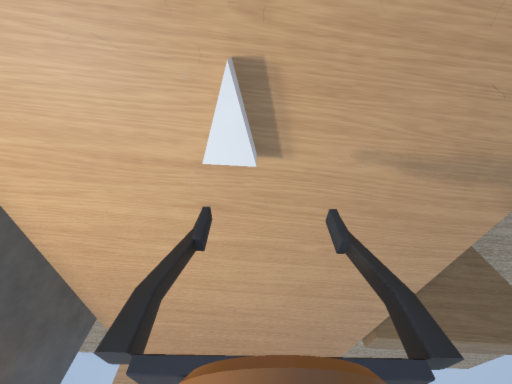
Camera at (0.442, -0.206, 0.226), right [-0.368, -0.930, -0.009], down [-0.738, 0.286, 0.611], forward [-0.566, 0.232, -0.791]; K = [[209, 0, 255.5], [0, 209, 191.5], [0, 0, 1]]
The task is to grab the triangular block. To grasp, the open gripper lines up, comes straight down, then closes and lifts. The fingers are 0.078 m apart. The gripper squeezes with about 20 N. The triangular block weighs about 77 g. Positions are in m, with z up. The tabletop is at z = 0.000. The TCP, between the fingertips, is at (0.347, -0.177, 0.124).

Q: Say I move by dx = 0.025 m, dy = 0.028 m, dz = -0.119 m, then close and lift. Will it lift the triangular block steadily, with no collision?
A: Yes
